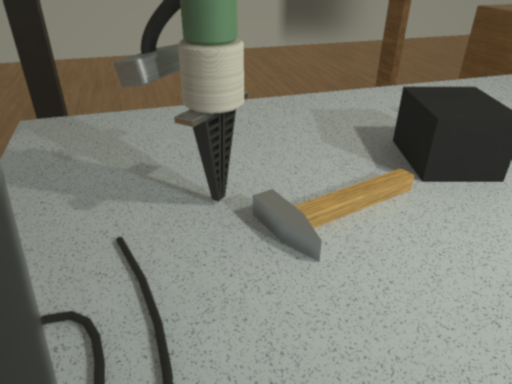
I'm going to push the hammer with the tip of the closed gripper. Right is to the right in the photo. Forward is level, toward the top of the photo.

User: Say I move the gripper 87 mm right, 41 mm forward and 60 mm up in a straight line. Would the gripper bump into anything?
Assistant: No
